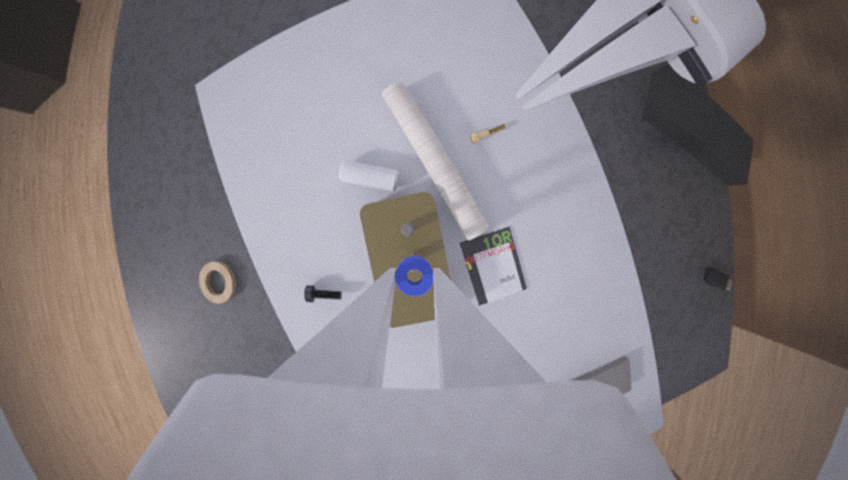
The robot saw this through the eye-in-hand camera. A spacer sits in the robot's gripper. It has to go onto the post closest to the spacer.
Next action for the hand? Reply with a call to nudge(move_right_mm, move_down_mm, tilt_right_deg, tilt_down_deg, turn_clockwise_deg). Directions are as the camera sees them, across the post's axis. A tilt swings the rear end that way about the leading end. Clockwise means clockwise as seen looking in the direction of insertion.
nudge(0.0, -0.2, 0, 0, 0)
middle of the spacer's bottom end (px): (414, 273)
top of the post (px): (415, 267)
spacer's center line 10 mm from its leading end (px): (414, 277)
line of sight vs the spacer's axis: 10 deg
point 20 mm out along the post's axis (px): (414, 272)
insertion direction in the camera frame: [-0.02, -0.07, 1.00]
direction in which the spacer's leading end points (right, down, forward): [-0.02, -0.07, 1.00]

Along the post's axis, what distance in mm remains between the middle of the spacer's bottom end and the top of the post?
Hard to tell when looking along the axis: probably 12 to 33 mm. A side view would help.
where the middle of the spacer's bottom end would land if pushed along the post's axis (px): (415, 267)
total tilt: 0 deg
